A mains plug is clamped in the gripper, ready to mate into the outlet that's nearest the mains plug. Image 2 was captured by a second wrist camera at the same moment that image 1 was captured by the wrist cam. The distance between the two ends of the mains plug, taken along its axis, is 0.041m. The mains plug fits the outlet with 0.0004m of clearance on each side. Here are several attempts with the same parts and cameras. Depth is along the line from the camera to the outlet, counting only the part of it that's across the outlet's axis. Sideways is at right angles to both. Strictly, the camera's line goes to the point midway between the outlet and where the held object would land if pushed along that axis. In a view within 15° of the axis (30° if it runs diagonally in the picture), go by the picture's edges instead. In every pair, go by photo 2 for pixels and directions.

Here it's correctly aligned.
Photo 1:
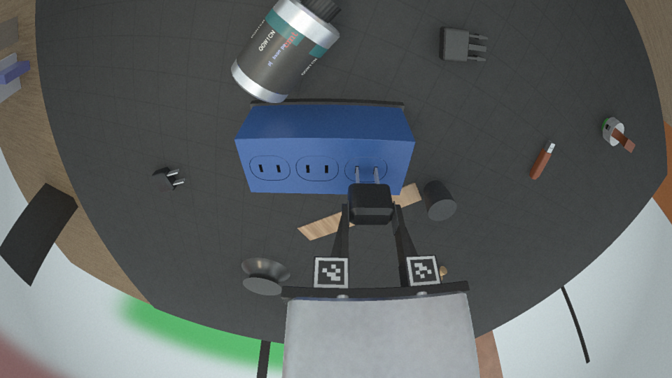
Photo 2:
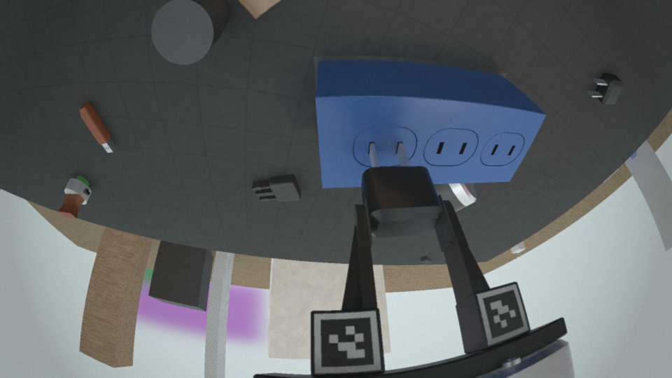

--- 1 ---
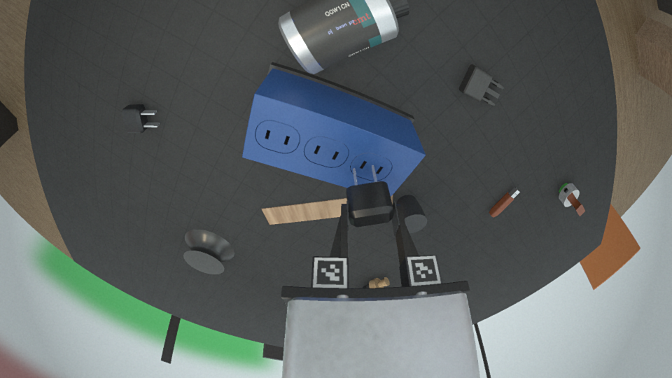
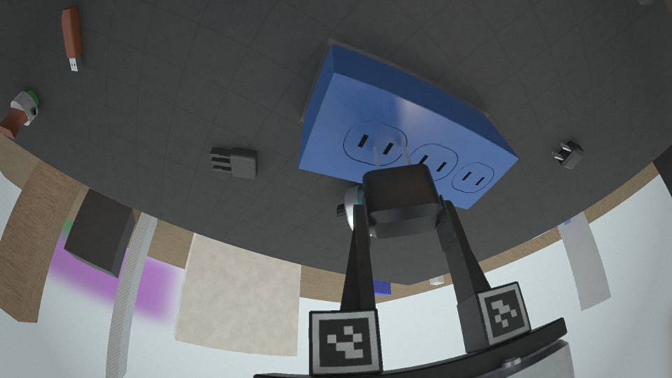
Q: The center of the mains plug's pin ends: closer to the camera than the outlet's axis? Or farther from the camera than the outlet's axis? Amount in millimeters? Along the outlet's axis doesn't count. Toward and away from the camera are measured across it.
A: 2.2 mm farther
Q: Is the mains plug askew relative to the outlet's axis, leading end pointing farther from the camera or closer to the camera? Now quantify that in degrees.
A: 2° farther
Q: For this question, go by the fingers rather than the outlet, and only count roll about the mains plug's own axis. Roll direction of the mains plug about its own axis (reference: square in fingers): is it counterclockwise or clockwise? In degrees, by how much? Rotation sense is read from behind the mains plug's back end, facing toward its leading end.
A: 12° counterclockwise
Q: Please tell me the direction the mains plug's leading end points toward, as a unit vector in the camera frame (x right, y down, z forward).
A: [0.01, -0.74, 0.68]

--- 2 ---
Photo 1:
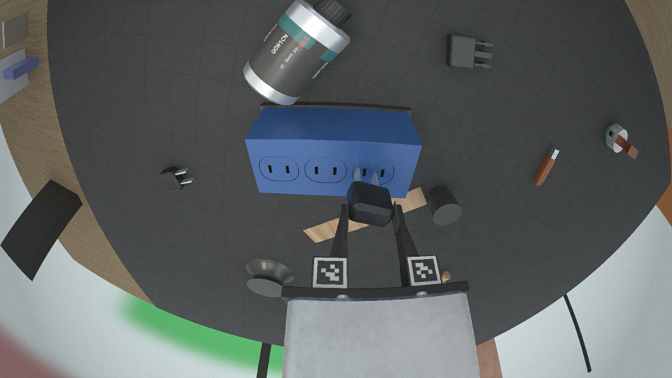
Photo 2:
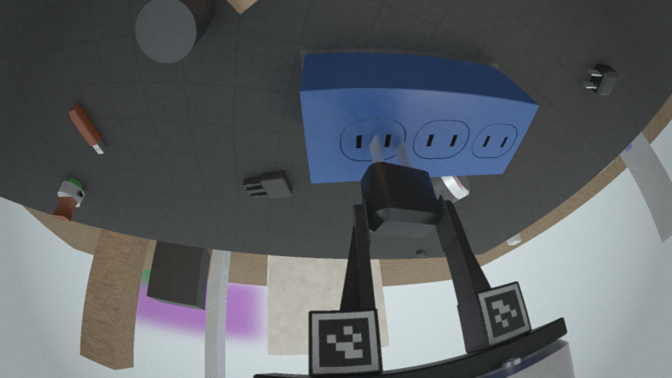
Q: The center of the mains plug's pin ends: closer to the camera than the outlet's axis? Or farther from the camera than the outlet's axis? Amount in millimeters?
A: 2.1 mm farther
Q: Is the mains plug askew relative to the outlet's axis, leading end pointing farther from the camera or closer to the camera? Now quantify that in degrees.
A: 3° closer
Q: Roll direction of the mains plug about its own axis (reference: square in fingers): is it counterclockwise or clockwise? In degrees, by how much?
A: 17° clockwise
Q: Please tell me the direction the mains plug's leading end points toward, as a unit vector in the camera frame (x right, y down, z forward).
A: [-0.03, -0.81, 0.59]

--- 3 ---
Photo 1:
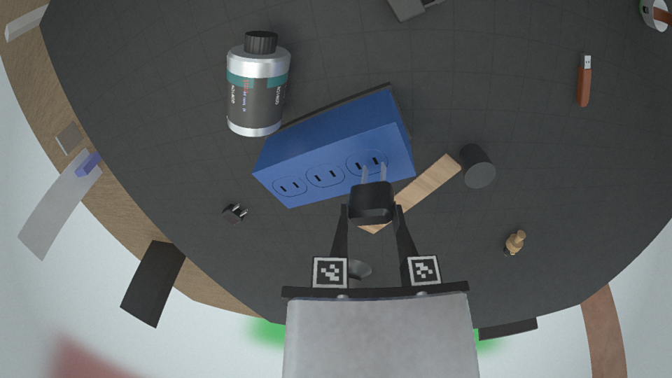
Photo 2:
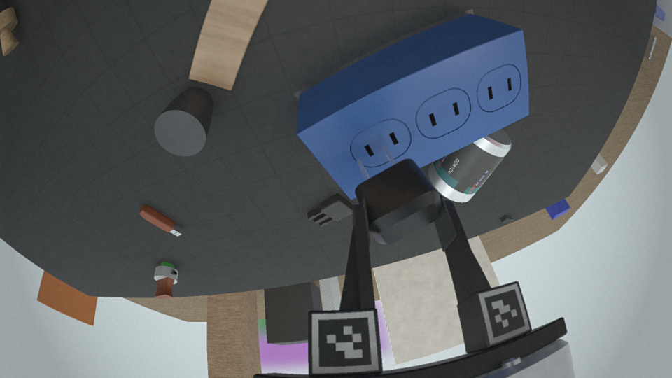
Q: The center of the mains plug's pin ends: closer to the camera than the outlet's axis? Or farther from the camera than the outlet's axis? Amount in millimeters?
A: 0.9 mm farther
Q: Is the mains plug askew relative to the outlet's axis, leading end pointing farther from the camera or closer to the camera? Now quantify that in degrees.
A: 2° farther
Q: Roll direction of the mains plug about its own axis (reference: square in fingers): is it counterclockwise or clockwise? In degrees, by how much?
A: 28° counterclockwise
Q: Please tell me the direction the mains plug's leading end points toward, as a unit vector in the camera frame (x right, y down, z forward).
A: [-0.19, -0.63, 0.75]

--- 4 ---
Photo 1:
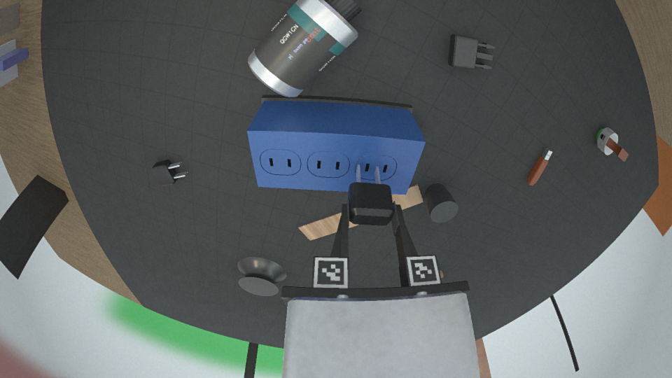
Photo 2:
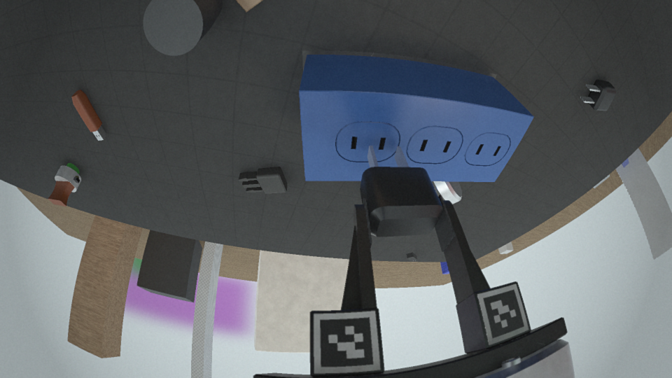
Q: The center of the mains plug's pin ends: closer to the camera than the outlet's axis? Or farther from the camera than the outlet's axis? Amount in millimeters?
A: 3.9 mm farther
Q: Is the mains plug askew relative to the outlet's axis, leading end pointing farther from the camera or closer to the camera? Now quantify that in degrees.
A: 4° farther
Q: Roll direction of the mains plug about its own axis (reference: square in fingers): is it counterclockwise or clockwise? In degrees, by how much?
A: 4° clockwise
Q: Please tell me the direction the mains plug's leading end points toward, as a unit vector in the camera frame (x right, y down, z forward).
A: [-0.05, -0.71, 0.70]
